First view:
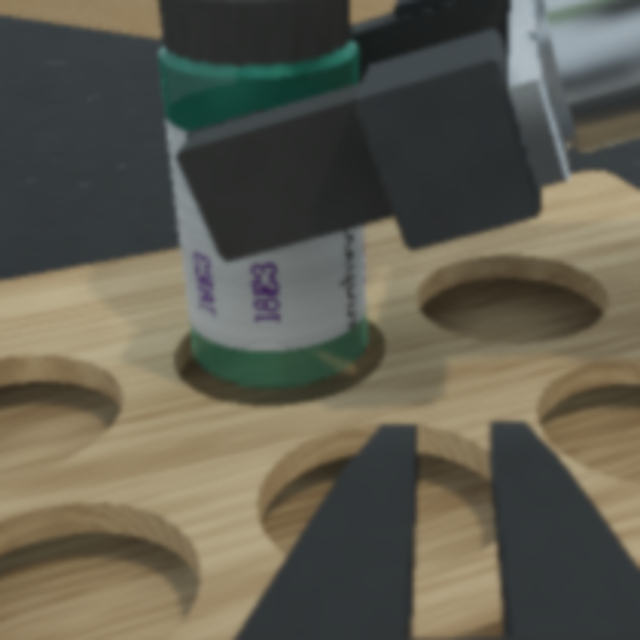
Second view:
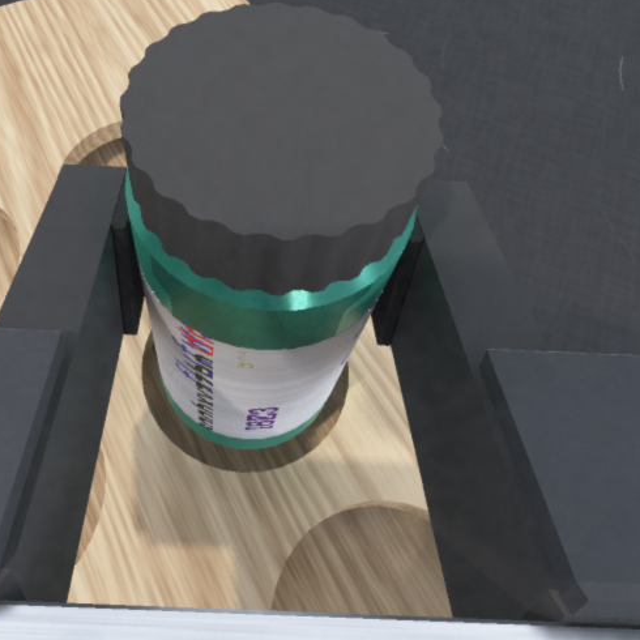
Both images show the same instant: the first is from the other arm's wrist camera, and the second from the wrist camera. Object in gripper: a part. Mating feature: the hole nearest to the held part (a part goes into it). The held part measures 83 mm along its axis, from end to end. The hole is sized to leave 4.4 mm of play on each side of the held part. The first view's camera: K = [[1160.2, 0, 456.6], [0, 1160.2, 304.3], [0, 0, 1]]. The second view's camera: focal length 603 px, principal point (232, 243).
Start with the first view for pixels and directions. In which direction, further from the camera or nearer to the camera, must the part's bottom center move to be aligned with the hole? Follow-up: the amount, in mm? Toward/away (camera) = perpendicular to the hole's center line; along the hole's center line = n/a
0 mm

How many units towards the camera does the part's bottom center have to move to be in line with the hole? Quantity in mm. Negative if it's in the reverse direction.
0
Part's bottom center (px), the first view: (281, 348)
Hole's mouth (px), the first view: (280, 349)
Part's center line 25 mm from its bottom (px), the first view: (274, 249)
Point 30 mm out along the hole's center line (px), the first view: (271, 229)
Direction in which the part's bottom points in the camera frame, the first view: [0.00, 0.89, 0.46]
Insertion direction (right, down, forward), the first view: [0.00, 0.88, 0.47]
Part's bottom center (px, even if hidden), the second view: (246, 364)
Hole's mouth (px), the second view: (245, 364)
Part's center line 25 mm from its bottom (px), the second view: (252, 318)
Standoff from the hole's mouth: 0 mm
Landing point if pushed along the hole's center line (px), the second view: (246, 364)
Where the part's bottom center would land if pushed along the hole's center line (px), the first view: (281, 348)
